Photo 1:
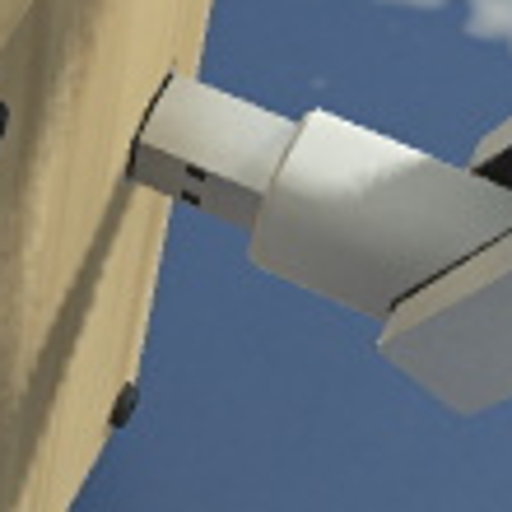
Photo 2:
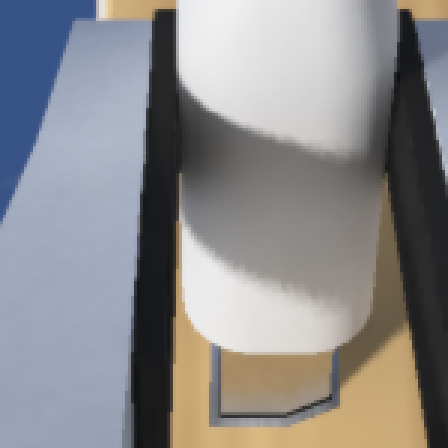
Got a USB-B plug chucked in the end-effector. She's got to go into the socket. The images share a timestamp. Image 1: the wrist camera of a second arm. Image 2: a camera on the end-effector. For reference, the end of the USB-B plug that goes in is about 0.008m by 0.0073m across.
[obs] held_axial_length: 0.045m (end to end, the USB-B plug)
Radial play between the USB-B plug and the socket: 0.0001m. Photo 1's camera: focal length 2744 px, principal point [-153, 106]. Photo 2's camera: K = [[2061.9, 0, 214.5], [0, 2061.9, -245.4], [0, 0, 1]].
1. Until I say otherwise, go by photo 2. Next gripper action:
It's lined up and straight, so slide it straight in.
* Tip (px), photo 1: [149, 129]
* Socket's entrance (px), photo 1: [147, 128]
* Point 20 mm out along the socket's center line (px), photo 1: [365, 222]
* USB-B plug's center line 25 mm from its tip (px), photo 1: [423, 246]
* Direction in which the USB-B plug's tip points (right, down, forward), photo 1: [-0.88, -0.39, 0.28]
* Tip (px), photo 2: [273, 360]
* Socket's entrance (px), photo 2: [274, 362]
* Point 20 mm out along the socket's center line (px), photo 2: [280, 195]
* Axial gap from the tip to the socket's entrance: 0 mm
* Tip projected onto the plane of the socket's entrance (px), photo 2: [273, 361]
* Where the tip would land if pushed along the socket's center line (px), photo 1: [148, 128]

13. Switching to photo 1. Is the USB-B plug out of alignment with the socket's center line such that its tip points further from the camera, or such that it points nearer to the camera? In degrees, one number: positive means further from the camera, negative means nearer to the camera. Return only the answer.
0

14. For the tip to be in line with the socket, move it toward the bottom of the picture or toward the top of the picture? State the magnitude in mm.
0 mm
